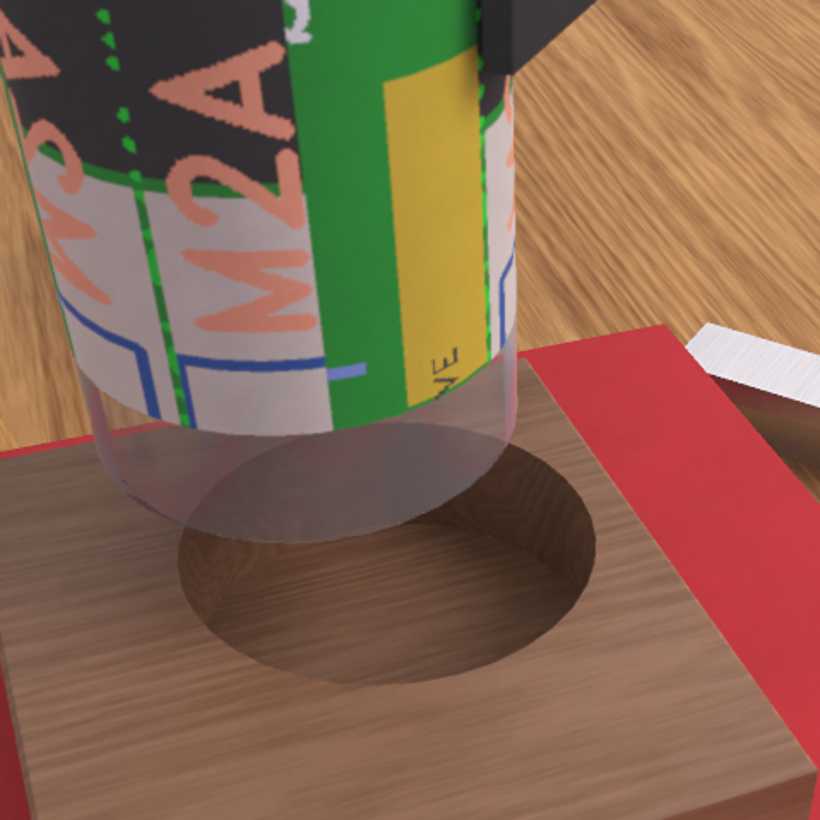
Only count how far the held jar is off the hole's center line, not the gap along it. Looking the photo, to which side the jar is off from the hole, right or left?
Left
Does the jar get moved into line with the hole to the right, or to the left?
right
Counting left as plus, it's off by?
9 mm
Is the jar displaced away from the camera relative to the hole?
Yes
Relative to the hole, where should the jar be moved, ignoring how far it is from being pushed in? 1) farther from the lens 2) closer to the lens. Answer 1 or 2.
2
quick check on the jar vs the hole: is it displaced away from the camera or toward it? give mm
away from the camera, 6 mm
